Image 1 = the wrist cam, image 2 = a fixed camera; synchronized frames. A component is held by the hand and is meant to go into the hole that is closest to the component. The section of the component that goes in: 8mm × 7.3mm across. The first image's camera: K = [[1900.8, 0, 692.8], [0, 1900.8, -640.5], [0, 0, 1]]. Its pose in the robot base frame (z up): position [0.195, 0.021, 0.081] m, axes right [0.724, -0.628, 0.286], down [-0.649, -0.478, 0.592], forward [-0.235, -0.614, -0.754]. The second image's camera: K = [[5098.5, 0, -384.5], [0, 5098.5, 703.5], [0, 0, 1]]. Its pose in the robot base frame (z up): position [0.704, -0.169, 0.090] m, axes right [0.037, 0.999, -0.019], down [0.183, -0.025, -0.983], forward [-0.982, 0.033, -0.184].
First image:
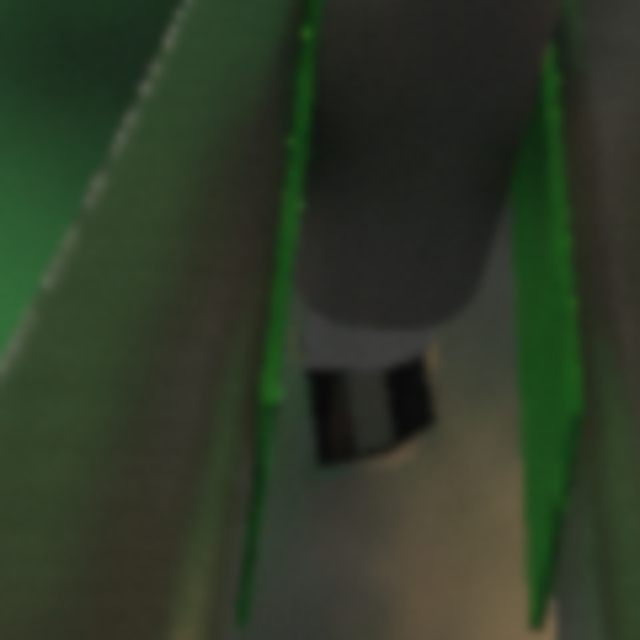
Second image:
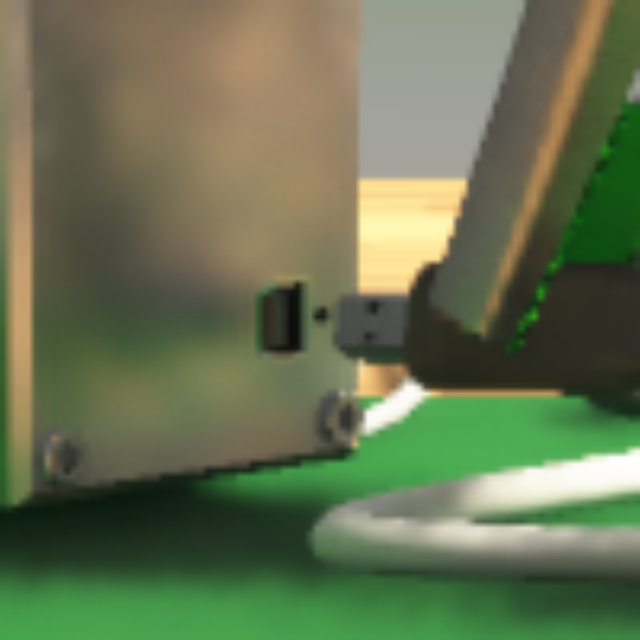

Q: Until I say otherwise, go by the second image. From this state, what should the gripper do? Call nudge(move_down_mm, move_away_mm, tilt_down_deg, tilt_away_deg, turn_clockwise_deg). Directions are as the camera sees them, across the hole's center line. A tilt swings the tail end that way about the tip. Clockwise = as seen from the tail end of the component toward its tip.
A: nudge(0.1, -1.0, 4, 0, -14)
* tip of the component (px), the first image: (371, 301)
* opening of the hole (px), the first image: (369, 388)
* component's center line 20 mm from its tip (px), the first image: (408, 125)
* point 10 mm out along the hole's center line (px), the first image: (386, 304)
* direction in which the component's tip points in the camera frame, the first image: [-0.20, 0.77, 0.61]
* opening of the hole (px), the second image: (282, 319)
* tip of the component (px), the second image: (355, 326)
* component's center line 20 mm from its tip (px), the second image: (488, 327)
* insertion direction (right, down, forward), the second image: [-0.63, -0.13, 0.76]
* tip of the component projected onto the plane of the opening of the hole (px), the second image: (287, 319)
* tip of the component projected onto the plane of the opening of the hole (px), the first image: (353, 391)
